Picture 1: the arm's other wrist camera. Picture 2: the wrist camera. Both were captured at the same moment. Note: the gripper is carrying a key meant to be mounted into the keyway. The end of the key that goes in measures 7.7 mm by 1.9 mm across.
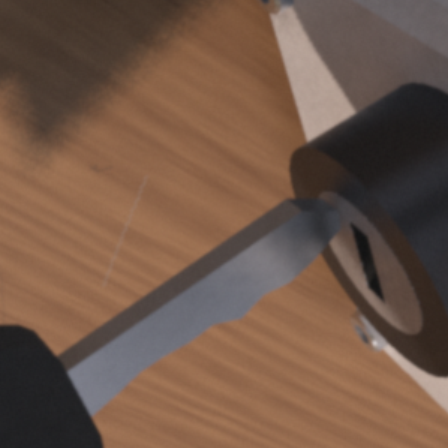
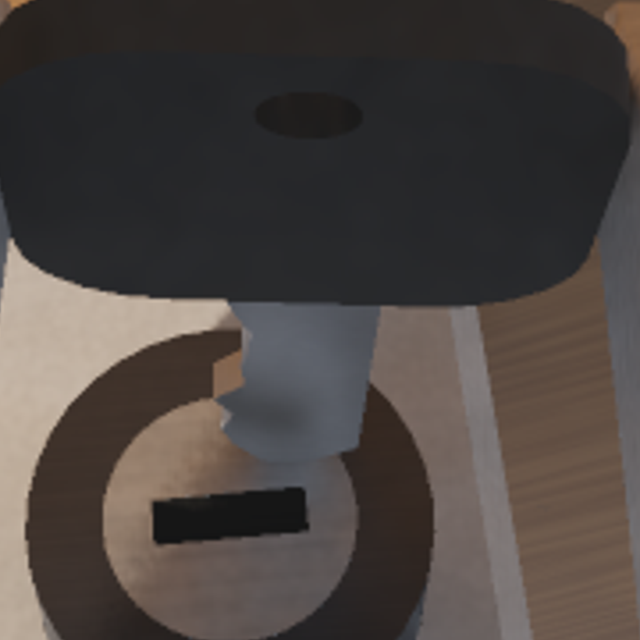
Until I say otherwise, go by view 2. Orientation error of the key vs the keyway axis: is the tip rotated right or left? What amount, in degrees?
left, 0.7°

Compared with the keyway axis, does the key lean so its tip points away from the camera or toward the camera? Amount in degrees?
away, 5.5°

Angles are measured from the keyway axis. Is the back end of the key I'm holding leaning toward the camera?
Yes.

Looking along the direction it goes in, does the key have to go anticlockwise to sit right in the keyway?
Yes

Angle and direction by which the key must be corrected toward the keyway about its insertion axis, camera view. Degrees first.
7.0° counterclockwise

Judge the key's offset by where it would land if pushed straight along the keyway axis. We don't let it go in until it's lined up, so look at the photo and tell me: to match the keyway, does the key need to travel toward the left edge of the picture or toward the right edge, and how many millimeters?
Toward the left edge, 3.0 mm

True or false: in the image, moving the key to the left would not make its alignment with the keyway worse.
True

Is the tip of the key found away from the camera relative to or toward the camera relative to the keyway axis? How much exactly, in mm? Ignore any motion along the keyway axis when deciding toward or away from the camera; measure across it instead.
away, 3.9 mm

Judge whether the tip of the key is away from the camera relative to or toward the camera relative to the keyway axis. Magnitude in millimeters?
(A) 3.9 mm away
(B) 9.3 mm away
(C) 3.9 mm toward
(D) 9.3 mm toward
A
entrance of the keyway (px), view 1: (368, 262)
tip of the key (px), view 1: (331, 213)
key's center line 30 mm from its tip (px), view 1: (29, 419)
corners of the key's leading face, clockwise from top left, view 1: (322, 198), (337, 210), (341, 228), (325, 216)
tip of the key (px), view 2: (284, 444)
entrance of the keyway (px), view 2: (229, 516)
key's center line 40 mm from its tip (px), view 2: (305, 133)
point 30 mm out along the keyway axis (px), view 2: (220, 257)
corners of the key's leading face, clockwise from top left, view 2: (264, 426), (306, 428), (305, 462), (263, 461)
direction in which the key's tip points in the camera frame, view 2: [-0.01, 0.49, 0.87]
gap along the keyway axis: 0.3 mm
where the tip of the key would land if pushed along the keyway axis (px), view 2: (284, 446)
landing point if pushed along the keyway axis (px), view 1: (334, 212)
